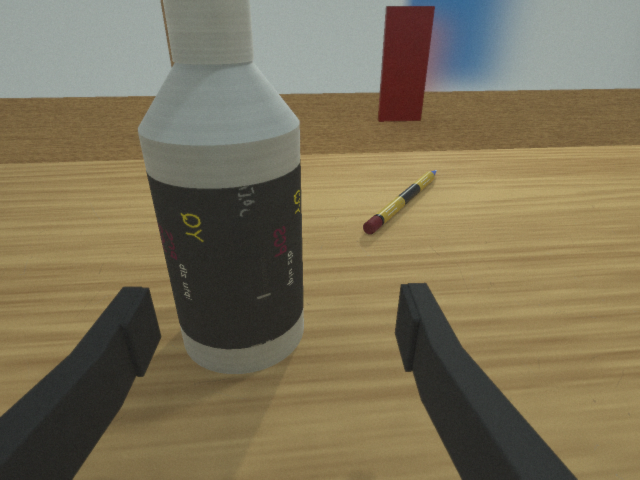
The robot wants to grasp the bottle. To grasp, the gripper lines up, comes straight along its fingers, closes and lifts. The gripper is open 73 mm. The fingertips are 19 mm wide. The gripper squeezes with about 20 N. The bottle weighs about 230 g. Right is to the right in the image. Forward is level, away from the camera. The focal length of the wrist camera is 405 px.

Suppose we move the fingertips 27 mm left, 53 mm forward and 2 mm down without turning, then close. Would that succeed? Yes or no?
Yes

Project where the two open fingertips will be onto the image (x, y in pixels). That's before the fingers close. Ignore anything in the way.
(137, 233) and (311, 232)

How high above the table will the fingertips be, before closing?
59 mm

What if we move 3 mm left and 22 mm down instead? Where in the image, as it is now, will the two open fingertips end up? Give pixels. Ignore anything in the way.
(160, 364) and (382, 360)

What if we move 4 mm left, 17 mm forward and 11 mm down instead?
(169, 306) and (375, 303)

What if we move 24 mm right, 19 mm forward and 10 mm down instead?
(249, 300) and (453, 297)

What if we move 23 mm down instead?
(169, 366) and (390, 362)
